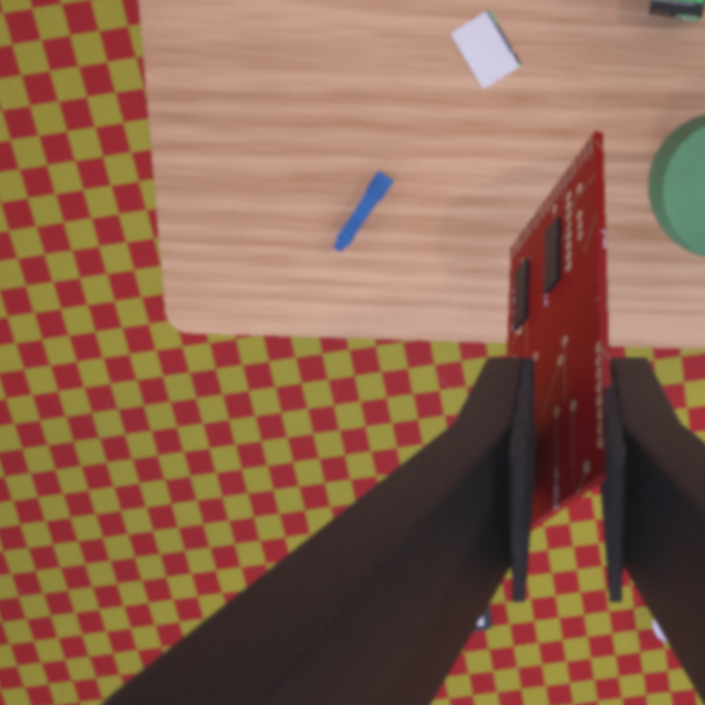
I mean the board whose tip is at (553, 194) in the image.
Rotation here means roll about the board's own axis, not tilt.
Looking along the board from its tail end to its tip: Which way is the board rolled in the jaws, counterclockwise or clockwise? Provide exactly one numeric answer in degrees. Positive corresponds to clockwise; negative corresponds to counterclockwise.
26.2
